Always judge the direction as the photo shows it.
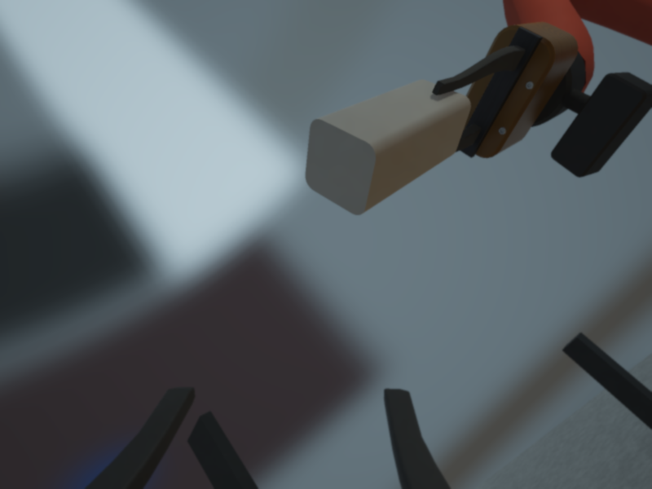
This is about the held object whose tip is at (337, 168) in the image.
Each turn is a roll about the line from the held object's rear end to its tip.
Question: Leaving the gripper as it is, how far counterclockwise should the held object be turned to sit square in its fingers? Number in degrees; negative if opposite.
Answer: -8.1
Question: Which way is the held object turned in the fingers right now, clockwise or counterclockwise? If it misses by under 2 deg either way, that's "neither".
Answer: Counterclockwise
